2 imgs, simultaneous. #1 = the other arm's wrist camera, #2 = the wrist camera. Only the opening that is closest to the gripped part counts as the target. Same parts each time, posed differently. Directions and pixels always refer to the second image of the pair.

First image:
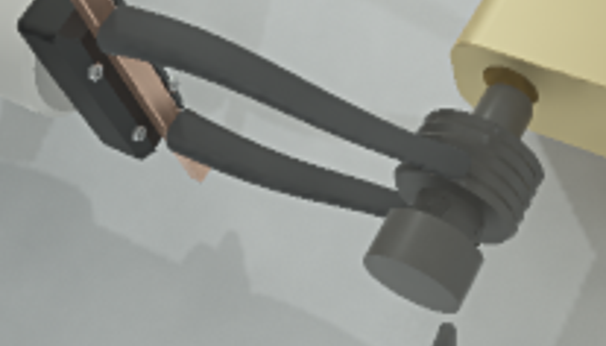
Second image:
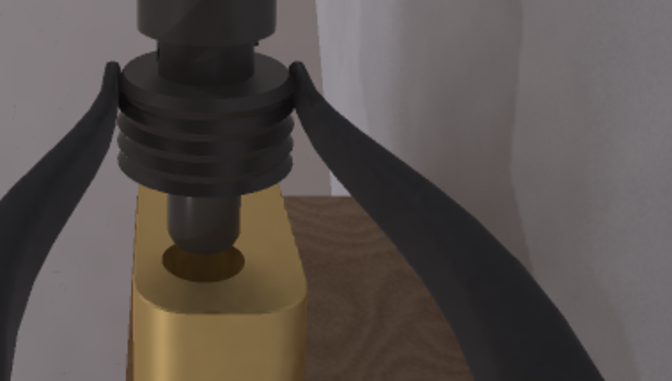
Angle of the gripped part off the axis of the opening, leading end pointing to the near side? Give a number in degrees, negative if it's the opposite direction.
0
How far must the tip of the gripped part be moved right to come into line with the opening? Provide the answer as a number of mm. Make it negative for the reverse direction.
-0.1
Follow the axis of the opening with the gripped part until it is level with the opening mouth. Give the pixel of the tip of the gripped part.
(203, 254)

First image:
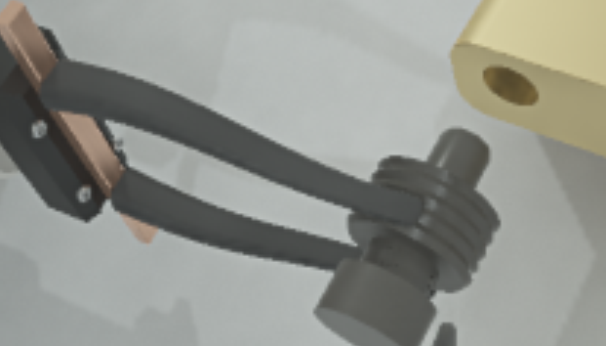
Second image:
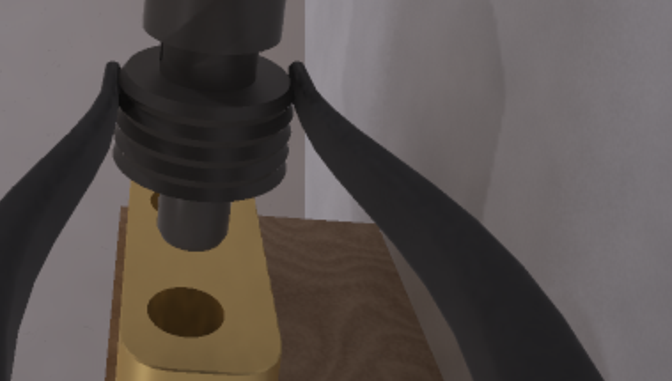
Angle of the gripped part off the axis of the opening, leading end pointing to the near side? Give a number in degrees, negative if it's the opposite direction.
0
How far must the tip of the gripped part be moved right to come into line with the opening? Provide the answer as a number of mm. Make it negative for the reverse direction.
0.4
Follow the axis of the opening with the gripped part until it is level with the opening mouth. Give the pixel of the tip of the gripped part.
(183, 318)

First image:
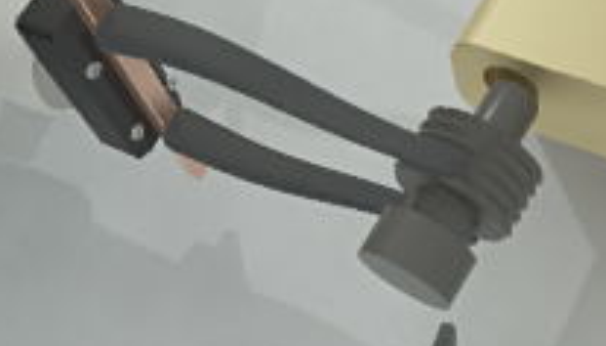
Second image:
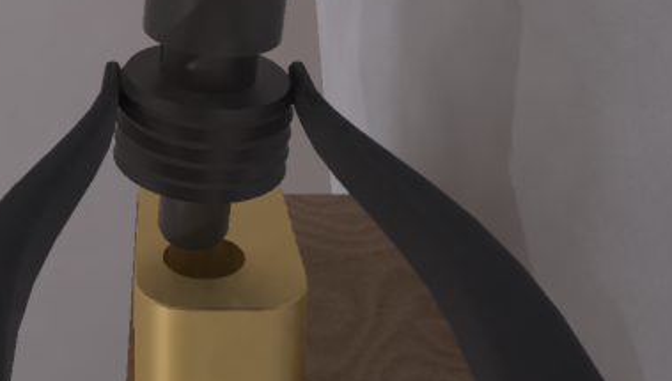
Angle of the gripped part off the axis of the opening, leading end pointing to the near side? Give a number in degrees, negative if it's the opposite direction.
-5
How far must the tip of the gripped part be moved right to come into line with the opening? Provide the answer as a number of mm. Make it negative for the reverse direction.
2.6
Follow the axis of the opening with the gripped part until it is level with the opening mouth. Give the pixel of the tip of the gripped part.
(191, 246)

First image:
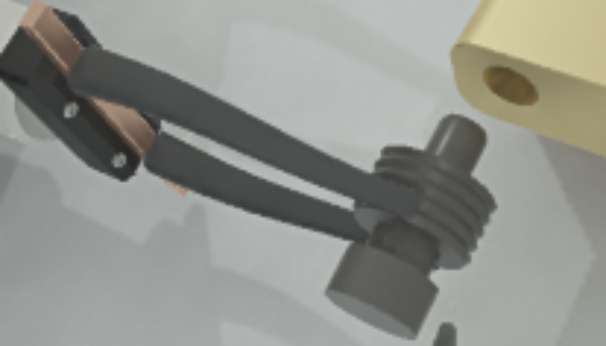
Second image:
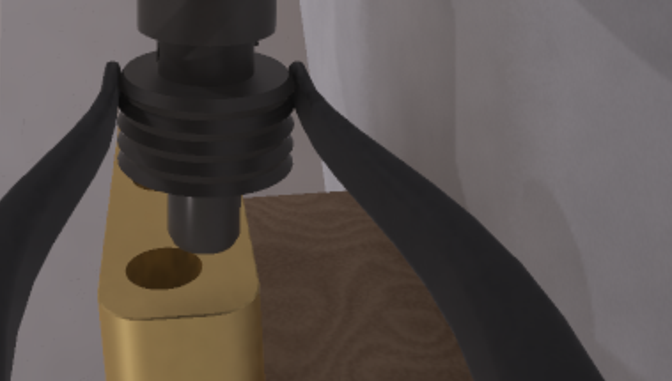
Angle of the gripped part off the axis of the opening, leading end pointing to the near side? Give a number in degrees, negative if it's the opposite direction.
0
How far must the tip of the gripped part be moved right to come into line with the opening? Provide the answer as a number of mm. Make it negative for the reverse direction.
-9.2
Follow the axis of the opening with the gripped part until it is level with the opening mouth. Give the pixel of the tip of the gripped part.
(207, 288)
